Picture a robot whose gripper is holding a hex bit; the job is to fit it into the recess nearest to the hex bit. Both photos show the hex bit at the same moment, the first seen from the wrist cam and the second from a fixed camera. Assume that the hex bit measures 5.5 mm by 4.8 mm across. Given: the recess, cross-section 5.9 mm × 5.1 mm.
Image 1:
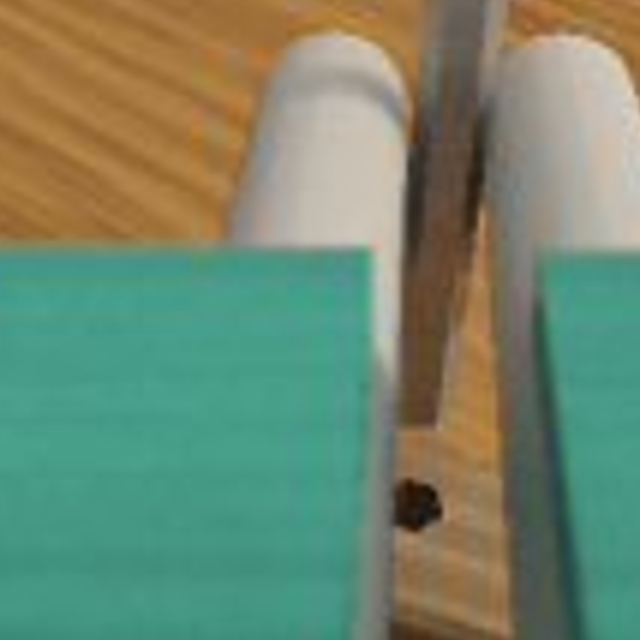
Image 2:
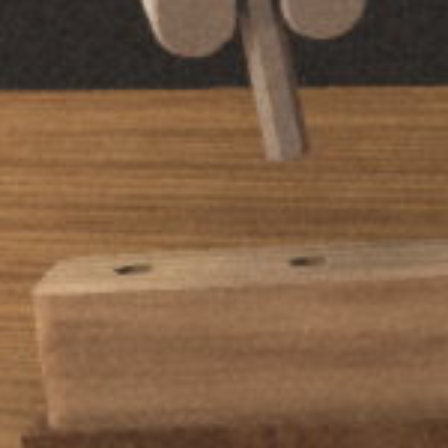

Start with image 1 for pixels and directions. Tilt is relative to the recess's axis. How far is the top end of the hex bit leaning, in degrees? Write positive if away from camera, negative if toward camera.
+2°
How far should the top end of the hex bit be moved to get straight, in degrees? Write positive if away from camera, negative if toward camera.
-2°
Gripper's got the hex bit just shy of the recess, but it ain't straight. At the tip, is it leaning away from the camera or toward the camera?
Toward
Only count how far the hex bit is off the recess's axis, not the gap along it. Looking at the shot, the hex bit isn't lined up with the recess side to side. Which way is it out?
Right
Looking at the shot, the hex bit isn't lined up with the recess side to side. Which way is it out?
Right
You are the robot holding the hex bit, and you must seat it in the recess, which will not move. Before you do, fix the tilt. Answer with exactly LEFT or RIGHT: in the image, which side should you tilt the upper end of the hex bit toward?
LEFT
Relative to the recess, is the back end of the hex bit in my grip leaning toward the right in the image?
Yes
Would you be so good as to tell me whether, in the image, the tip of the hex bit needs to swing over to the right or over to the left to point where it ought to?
It needs to swing 5° over to the right.
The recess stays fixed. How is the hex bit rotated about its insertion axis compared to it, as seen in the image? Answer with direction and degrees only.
counterclockwise 21 degrees
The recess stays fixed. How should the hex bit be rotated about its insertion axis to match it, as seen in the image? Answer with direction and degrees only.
clockwise 21 degrees
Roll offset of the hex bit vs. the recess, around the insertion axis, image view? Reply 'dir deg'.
ccw 21
